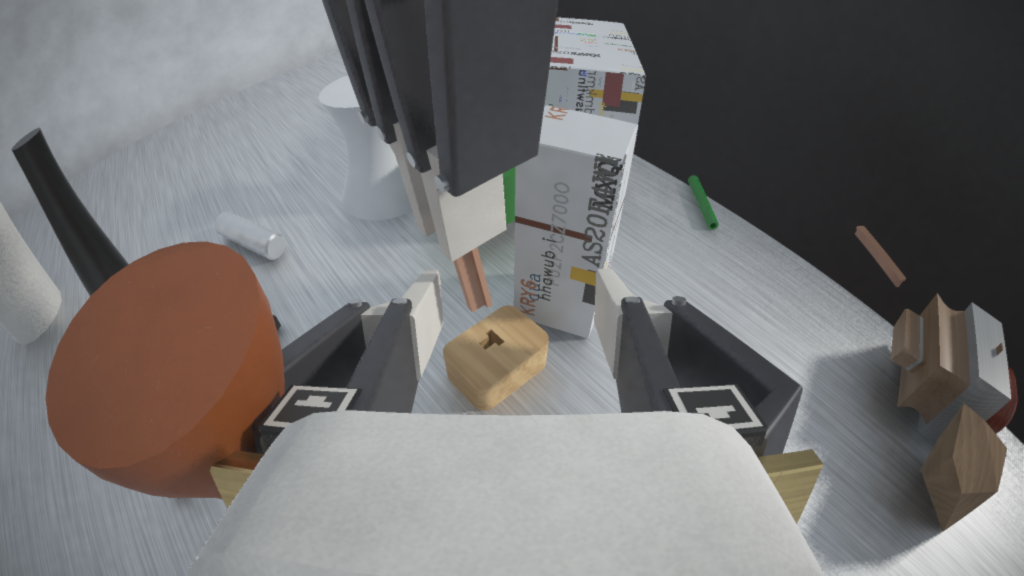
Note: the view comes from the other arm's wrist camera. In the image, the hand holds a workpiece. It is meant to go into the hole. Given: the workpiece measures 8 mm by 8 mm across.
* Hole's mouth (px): [490, 340]
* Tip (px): [478, 305]
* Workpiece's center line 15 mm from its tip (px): [470, 276]
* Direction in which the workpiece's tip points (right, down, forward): [0.17, 0.74, 0.65]
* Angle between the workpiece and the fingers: 12°
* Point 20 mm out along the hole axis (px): [488, 310]
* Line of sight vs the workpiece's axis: 49°
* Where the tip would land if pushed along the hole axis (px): [481, 342]

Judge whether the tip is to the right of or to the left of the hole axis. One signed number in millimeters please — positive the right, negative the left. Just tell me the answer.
-3.7

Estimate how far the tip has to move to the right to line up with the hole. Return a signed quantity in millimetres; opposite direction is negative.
3.7

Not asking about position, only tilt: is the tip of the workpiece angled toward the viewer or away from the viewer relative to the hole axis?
Toward

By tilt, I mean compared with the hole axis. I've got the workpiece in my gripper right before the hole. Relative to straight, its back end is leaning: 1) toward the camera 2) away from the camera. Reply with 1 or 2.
2

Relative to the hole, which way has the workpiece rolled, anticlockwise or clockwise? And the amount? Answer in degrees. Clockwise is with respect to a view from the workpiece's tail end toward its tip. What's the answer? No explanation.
4° clockwise
